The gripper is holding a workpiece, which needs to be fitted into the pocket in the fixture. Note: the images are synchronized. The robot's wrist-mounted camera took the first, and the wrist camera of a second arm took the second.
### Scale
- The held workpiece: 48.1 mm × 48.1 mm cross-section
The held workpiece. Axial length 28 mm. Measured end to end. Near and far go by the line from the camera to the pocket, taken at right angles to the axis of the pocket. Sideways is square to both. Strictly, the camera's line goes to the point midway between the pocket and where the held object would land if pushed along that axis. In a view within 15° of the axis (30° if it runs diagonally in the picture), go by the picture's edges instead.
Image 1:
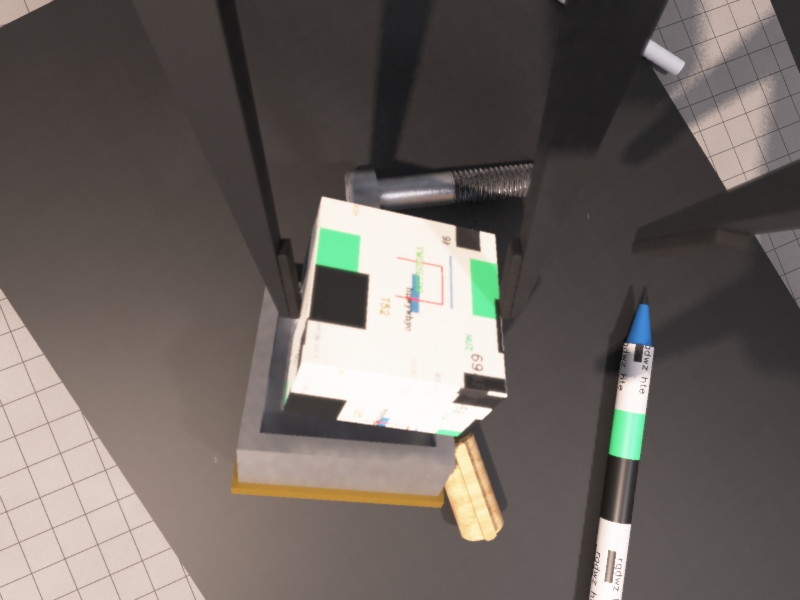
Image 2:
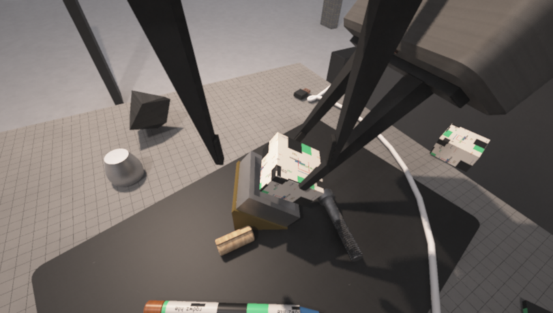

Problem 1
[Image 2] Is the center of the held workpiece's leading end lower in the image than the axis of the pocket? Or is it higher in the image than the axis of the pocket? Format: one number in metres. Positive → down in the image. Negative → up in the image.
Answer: 0.0009
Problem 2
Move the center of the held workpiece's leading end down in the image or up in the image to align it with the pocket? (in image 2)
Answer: Up
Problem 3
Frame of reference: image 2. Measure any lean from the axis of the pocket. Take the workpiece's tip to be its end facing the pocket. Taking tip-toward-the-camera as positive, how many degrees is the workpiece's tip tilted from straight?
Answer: -9 degrees
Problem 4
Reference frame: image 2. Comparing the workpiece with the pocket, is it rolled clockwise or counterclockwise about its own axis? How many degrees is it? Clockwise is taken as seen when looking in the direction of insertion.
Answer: 0°
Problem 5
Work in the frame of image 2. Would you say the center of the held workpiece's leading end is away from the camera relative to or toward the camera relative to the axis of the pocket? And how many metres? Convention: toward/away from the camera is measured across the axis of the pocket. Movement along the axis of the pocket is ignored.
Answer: 0.0062 m toward
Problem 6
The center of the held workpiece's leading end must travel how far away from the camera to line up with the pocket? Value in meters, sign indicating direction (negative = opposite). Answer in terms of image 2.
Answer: 0.0062
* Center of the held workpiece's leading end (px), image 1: (379, 344)
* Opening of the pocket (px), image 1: (353, 365)
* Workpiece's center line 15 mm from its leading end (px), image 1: (394, 317)
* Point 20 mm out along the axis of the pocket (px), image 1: (362, 326)
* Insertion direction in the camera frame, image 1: [-0.18, 0.62, 0.77]
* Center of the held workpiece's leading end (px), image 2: (283, 177)
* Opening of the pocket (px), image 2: (274, 183)
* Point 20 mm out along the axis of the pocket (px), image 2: (287, 172)
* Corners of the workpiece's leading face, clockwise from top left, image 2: (262, 149), (302, 165), (304, 206), (259, 191)
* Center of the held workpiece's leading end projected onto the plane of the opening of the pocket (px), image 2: (272, 186)
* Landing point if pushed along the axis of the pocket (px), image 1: (371, 375)
